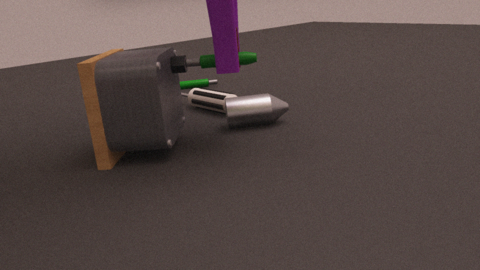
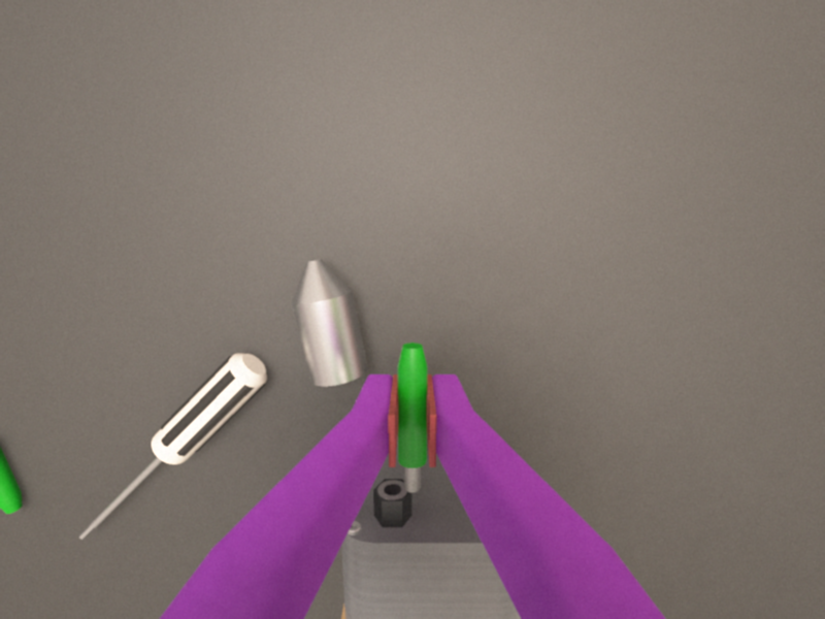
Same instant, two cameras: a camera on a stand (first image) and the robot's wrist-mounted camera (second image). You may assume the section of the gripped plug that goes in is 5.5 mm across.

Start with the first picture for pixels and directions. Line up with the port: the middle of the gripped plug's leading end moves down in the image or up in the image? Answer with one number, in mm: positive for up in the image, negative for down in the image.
-0.5

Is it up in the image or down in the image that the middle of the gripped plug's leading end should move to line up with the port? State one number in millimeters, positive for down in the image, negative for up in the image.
0.5

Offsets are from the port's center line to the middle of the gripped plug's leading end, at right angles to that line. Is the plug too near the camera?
Yes

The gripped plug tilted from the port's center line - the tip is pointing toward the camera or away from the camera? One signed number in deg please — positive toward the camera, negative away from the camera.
0.0
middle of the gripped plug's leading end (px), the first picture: [186, 63]
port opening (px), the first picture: [185, 63]
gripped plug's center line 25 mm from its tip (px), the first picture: [220, 60]
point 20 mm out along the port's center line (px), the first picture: [212, 61]
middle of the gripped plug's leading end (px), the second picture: [412, 488]
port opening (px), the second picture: [392, 489]
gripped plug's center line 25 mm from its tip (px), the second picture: [412, 421]
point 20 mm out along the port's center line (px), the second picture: [392, 436]
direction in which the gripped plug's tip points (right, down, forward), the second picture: [0.00, 0.97, 0.23]
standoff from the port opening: 1.5 mm
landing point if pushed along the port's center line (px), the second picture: [412, 492]
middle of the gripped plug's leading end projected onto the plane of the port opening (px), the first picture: [183, 63]

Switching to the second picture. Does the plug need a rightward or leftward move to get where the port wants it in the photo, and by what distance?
Leftward, 6.7 mm

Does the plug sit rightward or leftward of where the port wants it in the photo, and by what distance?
Rightward, 6.7 mm
